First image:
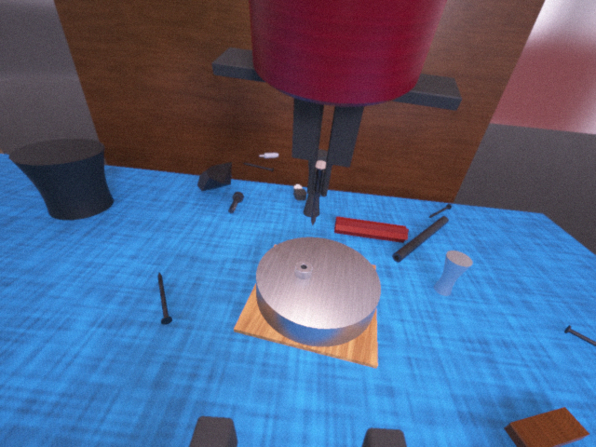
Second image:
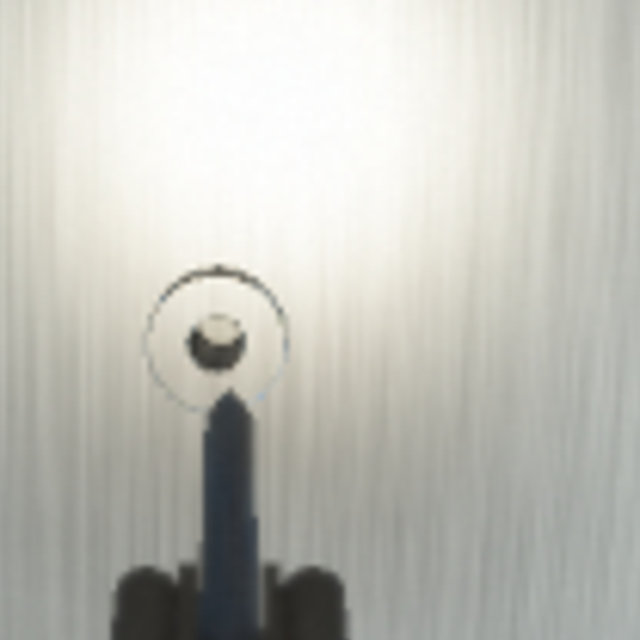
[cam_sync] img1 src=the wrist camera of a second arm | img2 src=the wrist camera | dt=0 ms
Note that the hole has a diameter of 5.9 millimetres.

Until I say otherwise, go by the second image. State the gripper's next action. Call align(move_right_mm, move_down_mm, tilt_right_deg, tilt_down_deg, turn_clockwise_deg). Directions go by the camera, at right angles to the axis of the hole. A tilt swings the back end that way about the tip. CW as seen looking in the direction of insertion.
align(-2.5, 2.5, -1, -16, 0)
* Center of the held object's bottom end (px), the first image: (312, 225)
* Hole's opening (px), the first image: (303, 266)
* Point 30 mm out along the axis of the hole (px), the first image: (307, 240)
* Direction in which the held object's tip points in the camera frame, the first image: [-0.05, 0.64, 0.76]
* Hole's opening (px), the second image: (216, 344)
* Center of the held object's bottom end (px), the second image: (229, 391)
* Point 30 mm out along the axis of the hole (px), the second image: (206, 391)
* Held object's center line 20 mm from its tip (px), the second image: (229, 511)
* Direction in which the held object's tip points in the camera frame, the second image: [0.00, -0.60, 0.80]
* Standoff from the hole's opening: 44.2 mm
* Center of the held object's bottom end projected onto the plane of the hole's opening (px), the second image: (239, 322)
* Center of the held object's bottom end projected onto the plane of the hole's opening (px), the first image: (307, 265)
